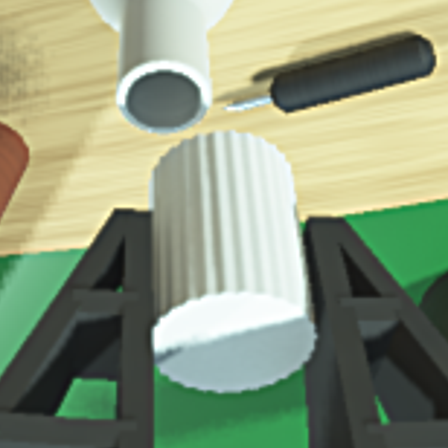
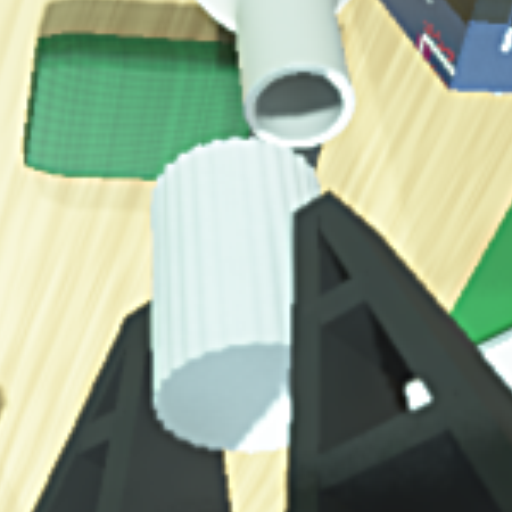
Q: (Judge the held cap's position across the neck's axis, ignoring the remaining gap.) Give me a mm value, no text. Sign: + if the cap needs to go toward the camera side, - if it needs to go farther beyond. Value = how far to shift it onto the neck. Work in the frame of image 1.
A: 4.0
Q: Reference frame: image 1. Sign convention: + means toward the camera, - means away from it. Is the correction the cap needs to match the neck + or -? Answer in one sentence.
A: The correction is +.
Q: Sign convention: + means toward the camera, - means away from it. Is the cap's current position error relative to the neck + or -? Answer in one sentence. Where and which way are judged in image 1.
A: The error is -.
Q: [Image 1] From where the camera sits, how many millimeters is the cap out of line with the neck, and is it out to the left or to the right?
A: 6.2 mm, to the right
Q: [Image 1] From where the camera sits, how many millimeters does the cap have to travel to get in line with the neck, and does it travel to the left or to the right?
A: 6.2 mm, to the left
